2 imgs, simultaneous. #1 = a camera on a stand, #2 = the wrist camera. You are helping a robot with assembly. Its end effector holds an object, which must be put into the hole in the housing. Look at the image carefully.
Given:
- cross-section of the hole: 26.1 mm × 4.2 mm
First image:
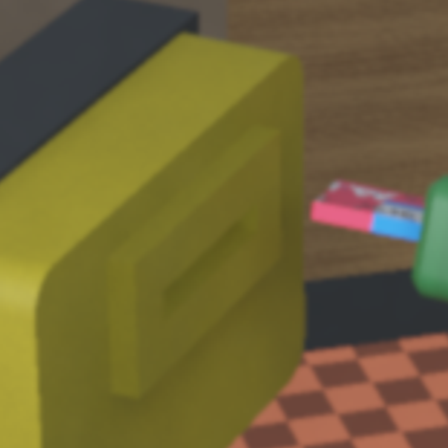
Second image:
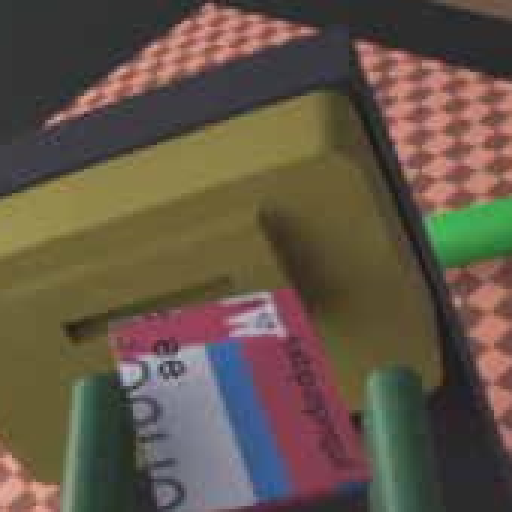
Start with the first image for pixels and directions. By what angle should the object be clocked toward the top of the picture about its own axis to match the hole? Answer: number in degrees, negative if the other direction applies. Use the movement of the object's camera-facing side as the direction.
-21.1
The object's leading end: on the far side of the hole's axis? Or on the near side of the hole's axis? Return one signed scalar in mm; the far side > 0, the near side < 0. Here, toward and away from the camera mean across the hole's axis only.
+7.0
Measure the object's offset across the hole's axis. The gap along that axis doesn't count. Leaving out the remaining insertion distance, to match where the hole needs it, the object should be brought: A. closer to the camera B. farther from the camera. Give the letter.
A
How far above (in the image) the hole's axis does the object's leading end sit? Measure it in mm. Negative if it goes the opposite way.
+10.2
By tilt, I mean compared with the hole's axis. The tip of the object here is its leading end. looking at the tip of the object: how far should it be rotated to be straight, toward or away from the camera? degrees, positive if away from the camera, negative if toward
+16.4°
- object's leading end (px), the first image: (324, 198)
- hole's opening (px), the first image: (211, 260)
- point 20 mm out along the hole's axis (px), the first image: (362, 293)
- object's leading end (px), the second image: (202, 309)
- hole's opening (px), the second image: (149, 311)
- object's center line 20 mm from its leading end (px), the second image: (242, 424)
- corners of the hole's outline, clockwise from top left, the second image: (61, 325), (229, 274), (241, 296), (74, 345)
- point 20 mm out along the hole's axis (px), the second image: (135, 416)
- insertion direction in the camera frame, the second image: [-0.01, -0.71, 0.70]
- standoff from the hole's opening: 9.9 mm
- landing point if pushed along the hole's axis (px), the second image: (206, 260)
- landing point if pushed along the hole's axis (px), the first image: (250, 183)
